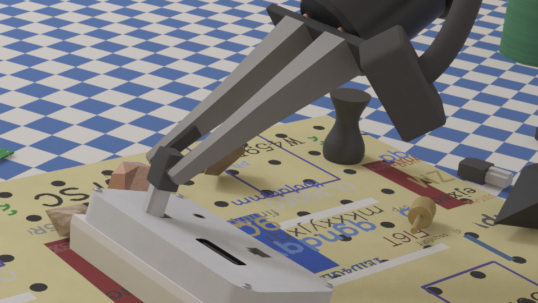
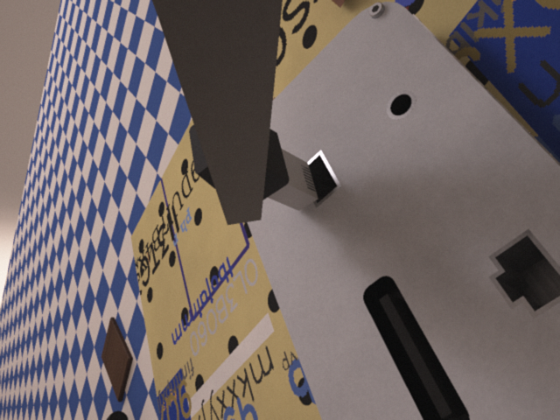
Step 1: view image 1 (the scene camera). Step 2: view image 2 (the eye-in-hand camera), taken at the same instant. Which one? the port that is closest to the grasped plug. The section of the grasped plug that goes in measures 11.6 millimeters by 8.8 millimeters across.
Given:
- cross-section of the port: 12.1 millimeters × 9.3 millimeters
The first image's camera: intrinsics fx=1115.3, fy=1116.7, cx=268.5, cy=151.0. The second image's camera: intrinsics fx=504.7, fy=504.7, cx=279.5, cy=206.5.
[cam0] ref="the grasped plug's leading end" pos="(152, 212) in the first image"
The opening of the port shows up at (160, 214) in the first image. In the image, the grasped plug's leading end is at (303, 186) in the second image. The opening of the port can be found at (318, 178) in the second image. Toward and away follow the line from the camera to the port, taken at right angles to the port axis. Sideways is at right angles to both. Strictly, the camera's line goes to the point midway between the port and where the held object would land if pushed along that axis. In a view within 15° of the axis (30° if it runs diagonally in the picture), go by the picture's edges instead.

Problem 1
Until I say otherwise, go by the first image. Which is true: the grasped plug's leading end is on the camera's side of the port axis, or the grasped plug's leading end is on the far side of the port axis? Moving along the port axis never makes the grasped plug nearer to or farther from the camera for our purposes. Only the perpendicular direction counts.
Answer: Camera's side
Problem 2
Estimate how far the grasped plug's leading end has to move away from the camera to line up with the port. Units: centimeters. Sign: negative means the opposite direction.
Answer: 0.2
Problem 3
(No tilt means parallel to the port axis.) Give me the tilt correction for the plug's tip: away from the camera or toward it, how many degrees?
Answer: Toward the camera, 2°
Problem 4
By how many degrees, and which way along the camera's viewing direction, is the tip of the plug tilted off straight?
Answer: 2° away from the camera
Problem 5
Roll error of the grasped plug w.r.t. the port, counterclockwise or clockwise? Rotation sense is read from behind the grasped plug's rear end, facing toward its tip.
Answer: Clockwise
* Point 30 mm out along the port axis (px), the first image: (176, 160)
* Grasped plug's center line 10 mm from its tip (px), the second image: (279, 175)
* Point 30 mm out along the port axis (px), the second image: (237, 132)
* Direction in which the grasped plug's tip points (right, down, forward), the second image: [0.64, 0.27, 0.72]
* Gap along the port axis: 0.0 cm
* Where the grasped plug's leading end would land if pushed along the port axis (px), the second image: (304, 187)
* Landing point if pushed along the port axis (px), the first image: (152, 212)
